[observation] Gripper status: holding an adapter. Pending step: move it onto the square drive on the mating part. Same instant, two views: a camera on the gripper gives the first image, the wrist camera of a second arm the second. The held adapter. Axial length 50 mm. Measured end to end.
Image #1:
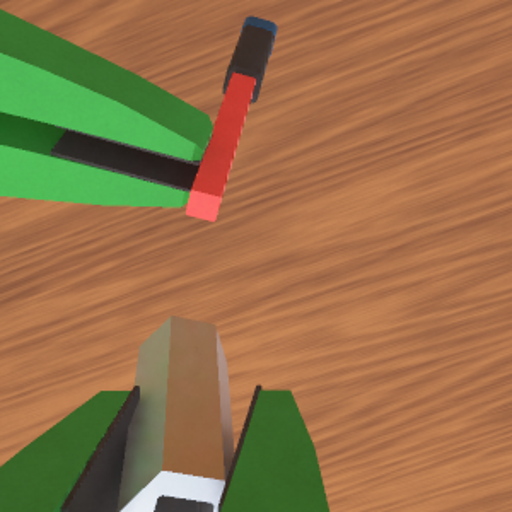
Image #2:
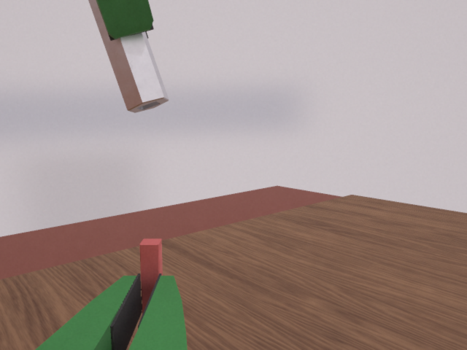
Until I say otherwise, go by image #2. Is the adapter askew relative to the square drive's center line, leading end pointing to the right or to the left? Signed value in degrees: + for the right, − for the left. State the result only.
+17
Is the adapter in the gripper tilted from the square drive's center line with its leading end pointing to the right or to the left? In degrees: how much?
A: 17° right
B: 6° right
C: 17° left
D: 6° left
A
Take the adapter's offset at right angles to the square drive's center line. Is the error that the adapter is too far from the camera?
Yes
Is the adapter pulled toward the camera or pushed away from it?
pushed
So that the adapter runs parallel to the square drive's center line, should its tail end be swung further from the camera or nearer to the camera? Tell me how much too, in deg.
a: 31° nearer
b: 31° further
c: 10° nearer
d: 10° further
c
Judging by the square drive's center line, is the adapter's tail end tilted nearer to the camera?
No
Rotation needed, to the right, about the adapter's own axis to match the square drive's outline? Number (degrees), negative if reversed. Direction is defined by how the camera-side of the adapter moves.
+2
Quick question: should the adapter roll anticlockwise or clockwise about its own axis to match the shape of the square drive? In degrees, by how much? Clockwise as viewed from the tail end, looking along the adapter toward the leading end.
2° anticlockwise
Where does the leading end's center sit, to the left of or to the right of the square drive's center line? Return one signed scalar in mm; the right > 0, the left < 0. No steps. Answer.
+1
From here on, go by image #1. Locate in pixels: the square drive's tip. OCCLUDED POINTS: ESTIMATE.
(203, 206)
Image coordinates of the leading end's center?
(183, 354)
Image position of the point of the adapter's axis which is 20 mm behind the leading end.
(182, 409)
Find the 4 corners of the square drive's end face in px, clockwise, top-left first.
(191, 189), (221, 197), (215, 222), (185, 214)
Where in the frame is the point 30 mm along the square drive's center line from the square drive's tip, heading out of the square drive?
(175, 293)
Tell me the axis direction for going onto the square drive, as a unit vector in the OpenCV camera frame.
[0.00, -0.49, 0.87]
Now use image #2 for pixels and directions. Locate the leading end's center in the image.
(148, 105)
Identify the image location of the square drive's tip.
(150, 241)
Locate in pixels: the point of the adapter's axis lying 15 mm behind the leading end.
(133, 62)
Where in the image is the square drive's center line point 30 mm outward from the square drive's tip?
(147, 153)
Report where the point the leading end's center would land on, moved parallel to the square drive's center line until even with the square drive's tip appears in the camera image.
(153, 237)
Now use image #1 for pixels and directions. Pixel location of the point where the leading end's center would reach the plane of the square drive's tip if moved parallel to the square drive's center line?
(224, 211)
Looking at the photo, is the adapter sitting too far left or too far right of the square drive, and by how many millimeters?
Too far right, 4 mm
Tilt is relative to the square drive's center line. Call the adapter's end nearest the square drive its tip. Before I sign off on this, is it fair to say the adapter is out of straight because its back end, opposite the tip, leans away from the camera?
No
